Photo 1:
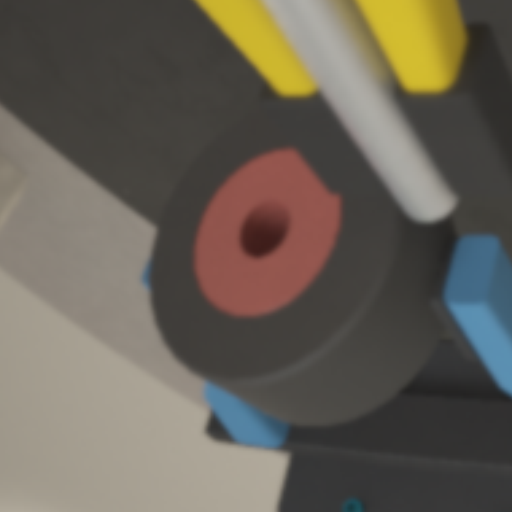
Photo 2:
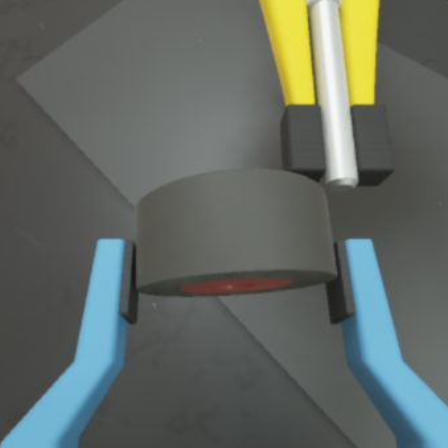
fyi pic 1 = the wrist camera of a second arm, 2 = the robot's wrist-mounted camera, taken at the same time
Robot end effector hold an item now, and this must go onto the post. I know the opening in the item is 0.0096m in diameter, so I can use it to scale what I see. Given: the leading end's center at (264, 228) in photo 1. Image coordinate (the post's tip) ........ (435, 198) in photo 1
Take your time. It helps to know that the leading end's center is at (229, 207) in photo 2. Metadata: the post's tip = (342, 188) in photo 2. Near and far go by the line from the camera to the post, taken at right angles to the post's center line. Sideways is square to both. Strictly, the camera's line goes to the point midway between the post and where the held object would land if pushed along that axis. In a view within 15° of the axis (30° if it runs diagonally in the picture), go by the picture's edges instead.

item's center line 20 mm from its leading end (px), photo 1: (329, 283)
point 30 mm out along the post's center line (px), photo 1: (501, 293)
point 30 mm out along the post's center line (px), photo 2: (353, 300)
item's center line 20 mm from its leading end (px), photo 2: (234, 284)
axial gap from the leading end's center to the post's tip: 6 mm
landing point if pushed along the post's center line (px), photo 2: (228, 185)
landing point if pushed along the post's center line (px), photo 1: (244, 207)
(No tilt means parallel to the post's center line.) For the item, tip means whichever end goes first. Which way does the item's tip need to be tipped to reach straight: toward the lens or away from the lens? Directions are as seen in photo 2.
Away from the lens, by 3°.
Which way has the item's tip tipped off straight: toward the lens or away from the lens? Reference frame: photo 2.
Toward the lens, by 3°.
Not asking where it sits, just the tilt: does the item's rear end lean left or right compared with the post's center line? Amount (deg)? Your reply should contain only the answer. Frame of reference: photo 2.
right, 3 degrees
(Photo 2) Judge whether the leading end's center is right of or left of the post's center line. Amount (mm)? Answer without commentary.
left, 29 mm
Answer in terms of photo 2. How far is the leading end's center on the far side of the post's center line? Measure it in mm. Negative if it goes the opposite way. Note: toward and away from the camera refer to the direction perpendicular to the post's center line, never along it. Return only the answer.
-9
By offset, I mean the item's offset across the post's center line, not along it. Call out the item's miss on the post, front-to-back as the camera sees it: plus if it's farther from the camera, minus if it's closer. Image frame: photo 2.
-9 mm
